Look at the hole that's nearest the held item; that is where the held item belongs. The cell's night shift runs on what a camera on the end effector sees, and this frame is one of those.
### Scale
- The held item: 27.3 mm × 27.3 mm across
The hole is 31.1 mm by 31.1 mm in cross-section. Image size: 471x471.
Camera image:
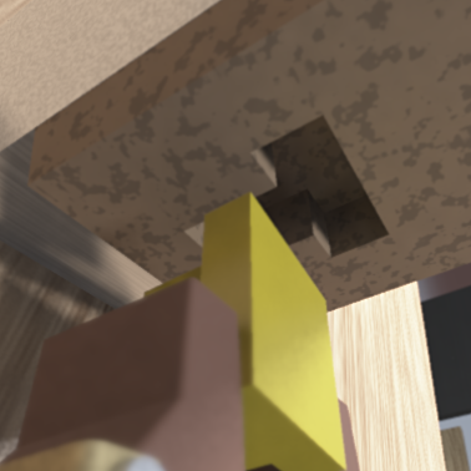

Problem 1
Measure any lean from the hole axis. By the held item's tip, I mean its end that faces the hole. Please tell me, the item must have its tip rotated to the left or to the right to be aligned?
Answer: To the left.
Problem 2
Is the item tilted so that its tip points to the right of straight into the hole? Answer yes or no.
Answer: yes
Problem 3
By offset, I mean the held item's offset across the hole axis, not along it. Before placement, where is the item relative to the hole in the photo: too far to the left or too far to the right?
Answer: It's too far to the left.
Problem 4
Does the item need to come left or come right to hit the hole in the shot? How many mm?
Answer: Right, 11 mm
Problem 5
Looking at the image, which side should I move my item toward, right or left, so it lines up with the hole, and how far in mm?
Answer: Right, 11 mm
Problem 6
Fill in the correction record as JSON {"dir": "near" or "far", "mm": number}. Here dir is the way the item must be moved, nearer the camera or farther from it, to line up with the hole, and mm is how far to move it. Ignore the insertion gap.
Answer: {"dir": "near", "mm": 4}
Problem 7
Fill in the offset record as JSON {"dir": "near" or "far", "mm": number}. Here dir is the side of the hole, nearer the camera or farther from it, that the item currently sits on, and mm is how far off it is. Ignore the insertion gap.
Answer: {"dir": "far", "mm": 4}
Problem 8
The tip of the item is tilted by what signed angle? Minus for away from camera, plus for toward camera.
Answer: -10°
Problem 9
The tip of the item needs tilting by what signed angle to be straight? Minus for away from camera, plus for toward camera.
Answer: +10°
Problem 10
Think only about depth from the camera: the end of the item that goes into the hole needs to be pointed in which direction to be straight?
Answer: Toward the camera
